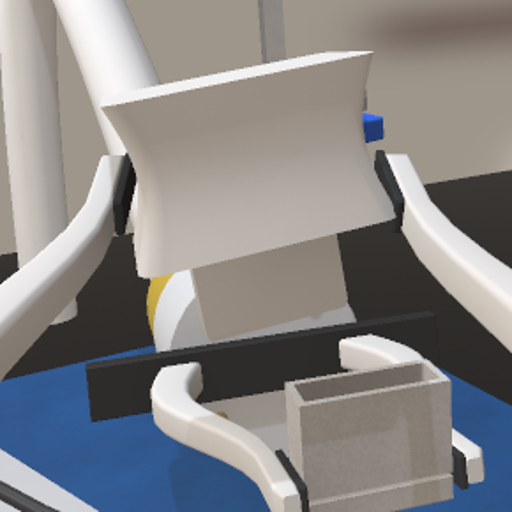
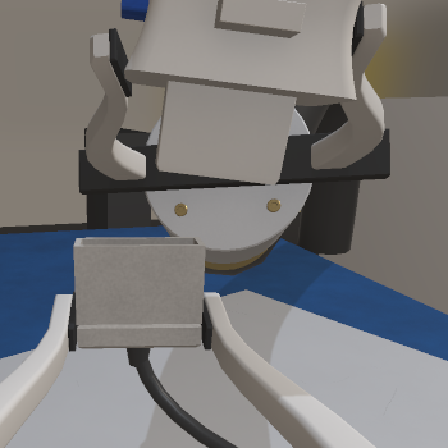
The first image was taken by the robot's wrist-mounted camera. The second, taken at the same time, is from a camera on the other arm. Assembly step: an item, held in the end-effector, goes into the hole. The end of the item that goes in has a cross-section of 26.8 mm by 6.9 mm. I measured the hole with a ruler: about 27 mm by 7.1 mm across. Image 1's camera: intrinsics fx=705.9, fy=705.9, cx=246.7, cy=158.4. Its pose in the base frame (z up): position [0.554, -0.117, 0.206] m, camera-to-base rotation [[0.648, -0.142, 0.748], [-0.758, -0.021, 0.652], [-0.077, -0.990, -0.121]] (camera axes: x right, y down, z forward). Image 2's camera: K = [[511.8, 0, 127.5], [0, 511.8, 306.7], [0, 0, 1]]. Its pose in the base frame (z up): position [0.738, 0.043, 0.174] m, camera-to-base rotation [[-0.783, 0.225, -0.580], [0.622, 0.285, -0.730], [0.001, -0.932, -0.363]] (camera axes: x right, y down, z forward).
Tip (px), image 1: (275,317)
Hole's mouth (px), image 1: (366,381)
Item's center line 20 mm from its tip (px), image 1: (255,214)
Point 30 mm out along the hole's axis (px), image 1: (360,229)
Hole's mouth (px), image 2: (138,241)
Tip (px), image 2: (214,176)
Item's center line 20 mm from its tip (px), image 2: (231,79)
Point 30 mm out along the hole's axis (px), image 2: (139,103)
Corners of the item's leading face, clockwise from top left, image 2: (157,168), (267,182), (275,185), (159,170)
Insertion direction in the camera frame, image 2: [0.00, 0.94, 0.33]
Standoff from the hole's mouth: 14.8 mm
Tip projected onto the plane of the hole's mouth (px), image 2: (211,242)
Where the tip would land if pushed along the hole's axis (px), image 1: (279,392)
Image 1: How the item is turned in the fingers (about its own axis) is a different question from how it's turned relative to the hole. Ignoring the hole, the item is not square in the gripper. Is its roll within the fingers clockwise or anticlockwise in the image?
Anticlockwise
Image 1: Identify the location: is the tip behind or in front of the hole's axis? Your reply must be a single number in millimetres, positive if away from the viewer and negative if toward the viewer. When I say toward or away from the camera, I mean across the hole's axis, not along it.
-3.6
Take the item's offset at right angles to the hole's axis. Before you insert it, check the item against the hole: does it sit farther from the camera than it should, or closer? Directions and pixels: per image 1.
Closer
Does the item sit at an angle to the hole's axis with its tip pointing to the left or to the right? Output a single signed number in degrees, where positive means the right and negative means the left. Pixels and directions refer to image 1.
7
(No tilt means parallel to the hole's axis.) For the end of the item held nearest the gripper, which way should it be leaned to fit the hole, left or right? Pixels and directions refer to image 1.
right
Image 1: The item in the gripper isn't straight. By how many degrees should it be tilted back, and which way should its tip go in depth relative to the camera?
2°, tip toward the camera
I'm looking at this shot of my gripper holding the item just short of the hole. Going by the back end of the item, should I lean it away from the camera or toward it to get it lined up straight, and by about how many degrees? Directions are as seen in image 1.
Away from the camera, 2°
